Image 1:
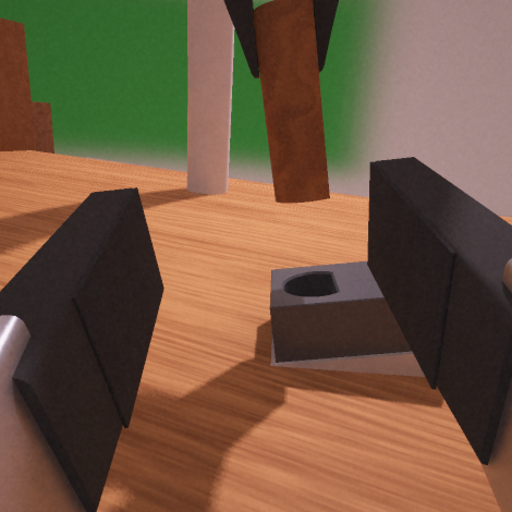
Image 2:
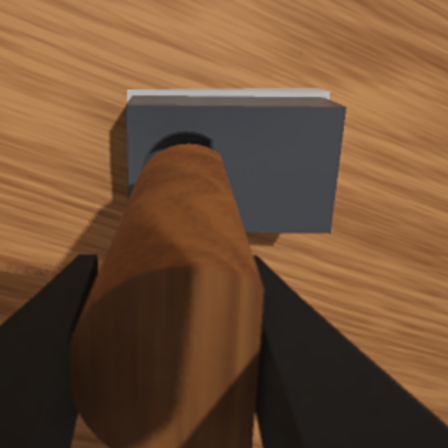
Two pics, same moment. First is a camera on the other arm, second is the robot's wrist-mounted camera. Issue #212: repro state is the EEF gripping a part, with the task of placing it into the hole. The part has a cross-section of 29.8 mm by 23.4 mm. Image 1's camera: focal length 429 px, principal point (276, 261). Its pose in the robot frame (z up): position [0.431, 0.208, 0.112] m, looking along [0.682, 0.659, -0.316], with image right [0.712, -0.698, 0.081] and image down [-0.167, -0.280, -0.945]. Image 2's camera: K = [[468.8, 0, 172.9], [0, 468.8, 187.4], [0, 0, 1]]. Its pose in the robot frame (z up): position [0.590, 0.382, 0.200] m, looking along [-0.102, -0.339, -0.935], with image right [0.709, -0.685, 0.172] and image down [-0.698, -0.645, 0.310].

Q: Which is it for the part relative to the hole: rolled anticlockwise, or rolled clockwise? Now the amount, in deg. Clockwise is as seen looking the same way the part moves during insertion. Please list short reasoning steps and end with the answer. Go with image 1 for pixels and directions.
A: Across its tip, its midline runs from (282, 200) to (334, 193)
Matched to the hole, that would run from (282, 200) to (334, 193)
So it's rolled about 0°
So: 0°

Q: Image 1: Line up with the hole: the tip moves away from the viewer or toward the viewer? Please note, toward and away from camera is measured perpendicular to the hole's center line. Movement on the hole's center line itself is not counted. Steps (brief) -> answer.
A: Image 1: tip at (308, 196), hole at (315, 283)
Image 2: tip at (188, 196), hole at (185, 174)
Let g be the gap along the axis, d the offset away from image 1's camera, and s the offset to the right in image 1
s ≈ -0.4 mm
In image 1 it looks 38.9 mm out along the axis: 0.93 g + 0.37 d = 38.9
In image 2 it looks 6.2 mm out along the axis: 0.29 g - 0.95 d + 0.13 s = 6.2
Solving: g = 39.6 mm, d = 5.5 mm
So: Toward

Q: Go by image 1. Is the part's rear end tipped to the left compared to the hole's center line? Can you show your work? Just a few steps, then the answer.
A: Tip at (308, 196)
50 mm back along its center line: (296, 78)
If it were straight, that would be at (299, 77)
The difference has a component of 3.3 px to the left
At about 2.41 px/mm, that's 3.3 / 2.41 = 1.4 mm
Its rear end leans asin(1.4 / 50) = 2° that way, so its tip points to the right
So: Yes

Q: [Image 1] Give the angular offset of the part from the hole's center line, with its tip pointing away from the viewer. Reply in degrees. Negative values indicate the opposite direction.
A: -2
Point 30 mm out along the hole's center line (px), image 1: (310, 220)
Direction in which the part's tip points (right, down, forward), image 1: [0.12, 0.95, 0.27]
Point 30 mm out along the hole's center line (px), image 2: (187, 203)
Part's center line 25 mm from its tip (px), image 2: (187, 228)
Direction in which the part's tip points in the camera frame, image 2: [0.03, -0.27, 0.96]
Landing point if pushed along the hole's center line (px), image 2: (185, 160)
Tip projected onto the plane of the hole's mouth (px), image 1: (314, 279)

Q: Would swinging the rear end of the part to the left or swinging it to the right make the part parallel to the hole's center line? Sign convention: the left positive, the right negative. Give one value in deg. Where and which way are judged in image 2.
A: -1

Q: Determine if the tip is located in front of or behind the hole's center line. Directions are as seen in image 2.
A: In front

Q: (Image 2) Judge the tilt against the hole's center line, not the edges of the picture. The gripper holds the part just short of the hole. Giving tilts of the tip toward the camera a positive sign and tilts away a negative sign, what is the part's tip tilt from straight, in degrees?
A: -3°

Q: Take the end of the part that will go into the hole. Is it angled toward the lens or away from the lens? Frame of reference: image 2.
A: Away from the lens
